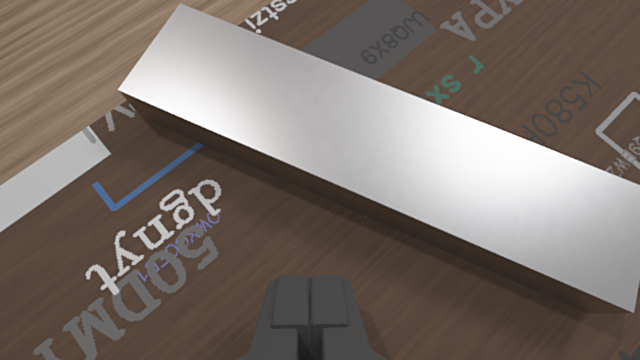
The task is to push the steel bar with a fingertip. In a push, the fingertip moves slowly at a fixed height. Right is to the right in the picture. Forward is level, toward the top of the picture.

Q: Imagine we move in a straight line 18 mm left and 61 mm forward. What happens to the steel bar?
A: It slides, and turns clockwise by about 15° (seen from above).

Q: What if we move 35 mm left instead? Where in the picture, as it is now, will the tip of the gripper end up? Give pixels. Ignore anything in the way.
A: [173, 306]
